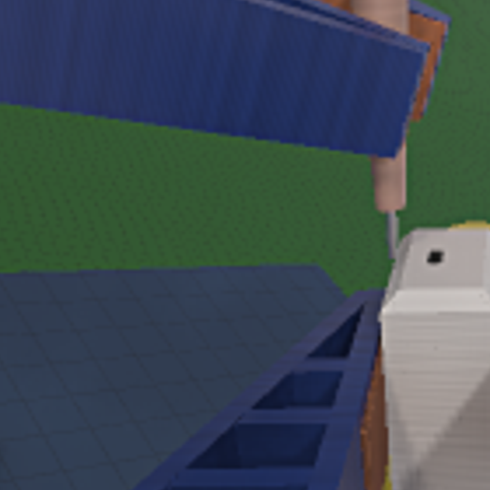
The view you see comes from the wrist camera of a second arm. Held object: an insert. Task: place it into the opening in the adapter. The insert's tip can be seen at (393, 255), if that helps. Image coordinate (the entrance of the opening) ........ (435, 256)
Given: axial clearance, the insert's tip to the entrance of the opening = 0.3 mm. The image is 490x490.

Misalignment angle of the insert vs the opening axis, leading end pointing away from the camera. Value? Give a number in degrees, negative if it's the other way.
-3

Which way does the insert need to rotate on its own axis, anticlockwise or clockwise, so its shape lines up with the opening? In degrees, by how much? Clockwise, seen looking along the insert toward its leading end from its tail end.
Can't tell exactly from this view: probably between 14 degrees clockwise and 36 degrees anticlockwise. I'd look again from closer, or from another side.

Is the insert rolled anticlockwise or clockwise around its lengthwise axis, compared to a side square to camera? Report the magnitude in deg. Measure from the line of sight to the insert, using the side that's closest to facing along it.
Unclear from this view: probably between 17 degrees clockwise and 33 degrees anticlockwise. A closer look or another angle would help.

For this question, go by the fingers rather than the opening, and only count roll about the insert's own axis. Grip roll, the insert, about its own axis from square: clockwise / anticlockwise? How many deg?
Hard to tell from this view: somewhere between 18 degrees clockwise and 32 degrees anticlockwise. A closer look or another angle would help.
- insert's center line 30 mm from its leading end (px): (380, 21)
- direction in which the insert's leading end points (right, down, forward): [0.03, 0.96, 0.27]
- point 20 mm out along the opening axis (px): (428, 105)
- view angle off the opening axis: 70 degrees
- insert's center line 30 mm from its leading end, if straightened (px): (379, 23)
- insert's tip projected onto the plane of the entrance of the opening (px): (393, 257)
